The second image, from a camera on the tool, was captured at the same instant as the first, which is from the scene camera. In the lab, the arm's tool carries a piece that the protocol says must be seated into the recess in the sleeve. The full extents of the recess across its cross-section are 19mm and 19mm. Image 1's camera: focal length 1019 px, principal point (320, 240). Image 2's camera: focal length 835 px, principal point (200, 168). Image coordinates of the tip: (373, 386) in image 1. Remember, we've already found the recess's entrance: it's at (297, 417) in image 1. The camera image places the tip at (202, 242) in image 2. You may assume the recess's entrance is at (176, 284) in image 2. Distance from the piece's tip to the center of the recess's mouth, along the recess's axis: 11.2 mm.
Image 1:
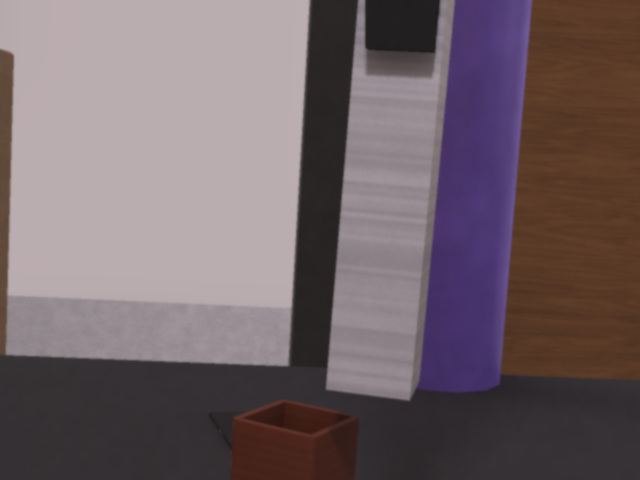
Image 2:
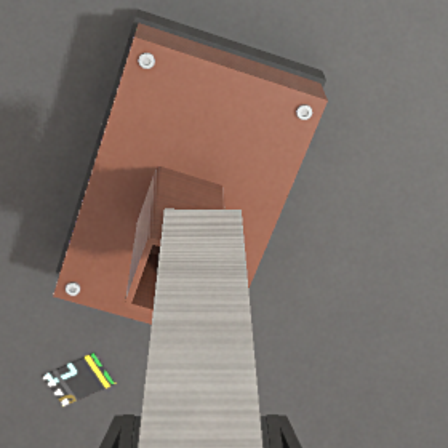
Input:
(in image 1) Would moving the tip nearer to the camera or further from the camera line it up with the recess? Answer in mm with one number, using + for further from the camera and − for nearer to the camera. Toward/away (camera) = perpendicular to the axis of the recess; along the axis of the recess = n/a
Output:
10.1

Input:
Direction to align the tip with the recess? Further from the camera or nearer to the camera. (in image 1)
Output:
Further

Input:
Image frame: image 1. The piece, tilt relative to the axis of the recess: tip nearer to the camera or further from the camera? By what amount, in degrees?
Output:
0°

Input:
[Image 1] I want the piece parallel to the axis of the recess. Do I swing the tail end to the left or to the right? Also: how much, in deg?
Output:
Left, 1°

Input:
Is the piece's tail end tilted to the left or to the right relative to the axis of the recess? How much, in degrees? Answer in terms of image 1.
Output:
Right, 1°

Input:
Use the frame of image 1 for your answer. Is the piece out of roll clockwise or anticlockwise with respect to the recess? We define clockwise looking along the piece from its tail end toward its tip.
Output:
Anticlockwise

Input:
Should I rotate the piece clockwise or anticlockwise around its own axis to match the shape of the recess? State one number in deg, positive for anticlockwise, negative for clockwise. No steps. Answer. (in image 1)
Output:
-19
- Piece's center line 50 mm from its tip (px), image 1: (393, 164)
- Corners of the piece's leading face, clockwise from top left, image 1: (341, 372), (419, 382), (409, 402), (325, 390)
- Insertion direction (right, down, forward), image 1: [-0.06, 0.99, 0.11]
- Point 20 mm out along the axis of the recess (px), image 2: (174, 327)
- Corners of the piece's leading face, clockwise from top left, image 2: (164, 208), (241, 208), (239, 275), (165, 275)
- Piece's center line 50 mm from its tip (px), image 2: (201, 365)
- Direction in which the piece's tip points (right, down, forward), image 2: [0.01, -0.38, 0.92]
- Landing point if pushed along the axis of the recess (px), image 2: (202, 221)
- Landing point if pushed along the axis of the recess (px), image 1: (370, 435)
